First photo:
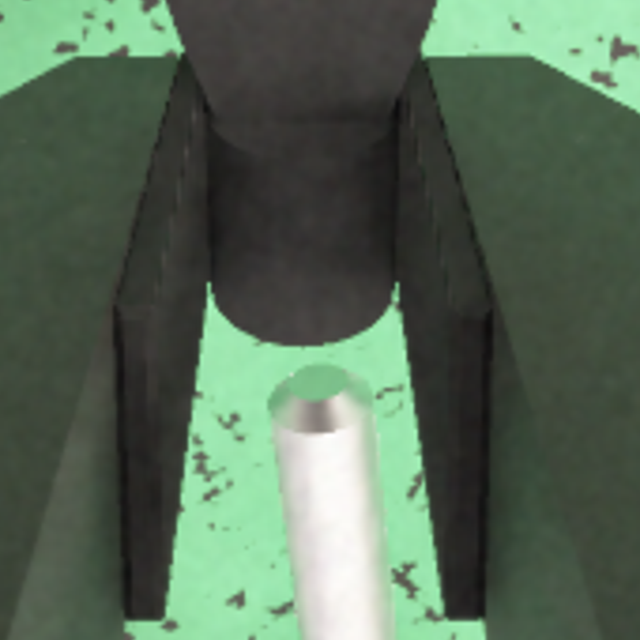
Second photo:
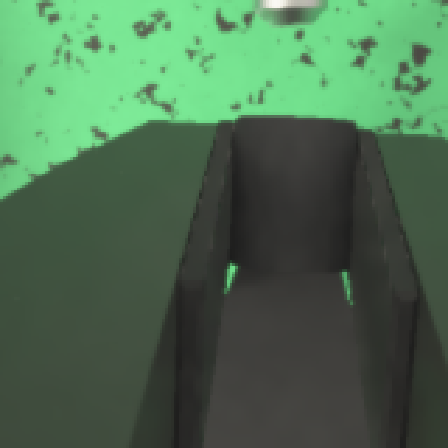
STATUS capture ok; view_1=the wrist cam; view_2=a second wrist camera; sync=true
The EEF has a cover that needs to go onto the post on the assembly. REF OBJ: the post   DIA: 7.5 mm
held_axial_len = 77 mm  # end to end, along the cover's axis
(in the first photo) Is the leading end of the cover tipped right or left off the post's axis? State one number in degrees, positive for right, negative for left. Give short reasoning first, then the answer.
Leading end at (303, 288)
10 mm back along its center line: (302, 166)
If it were straight, that would be at (287, 159)
The difference has a component of 14.0 px right
At about 15.71 px/mm, that's 14.0 / 15.71 = 0.9 mm
Its rear end leans asin(0.9 / 10) = 5° that way, so its leading end points left
Final answer: -5

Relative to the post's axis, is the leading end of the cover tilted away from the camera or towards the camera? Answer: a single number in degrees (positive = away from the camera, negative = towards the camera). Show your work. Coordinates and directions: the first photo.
If it were straight, the cover would be seen about 56° from end-on
It's seen about 50° from end-on
Its rear end leans 56 - 50 = 6° towards the camera, so its leading end points away from the camera
Final answer: 6

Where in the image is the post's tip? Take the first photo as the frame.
(318, 381)

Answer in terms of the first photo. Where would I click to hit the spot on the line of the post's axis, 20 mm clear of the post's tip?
(288, 133)

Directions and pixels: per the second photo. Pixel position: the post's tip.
(291, 25)

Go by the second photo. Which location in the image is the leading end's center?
(296, 118)

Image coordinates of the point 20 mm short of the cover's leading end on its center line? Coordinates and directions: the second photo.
(286, 318)

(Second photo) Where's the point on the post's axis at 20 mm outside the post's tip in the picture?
(299, 220)

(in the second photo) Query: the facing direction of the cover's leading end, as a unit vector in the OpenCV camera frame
[0.05, -1.00, 0.03]

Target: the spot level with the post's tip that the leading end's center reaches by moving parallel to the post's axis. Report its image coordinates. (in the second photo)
(292, 24)

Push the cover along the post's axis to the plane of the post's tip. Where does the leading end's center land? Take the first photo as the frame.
(316, 401)

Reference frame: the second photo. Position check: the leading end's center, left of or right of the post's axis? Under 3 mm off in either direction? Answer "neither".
neither
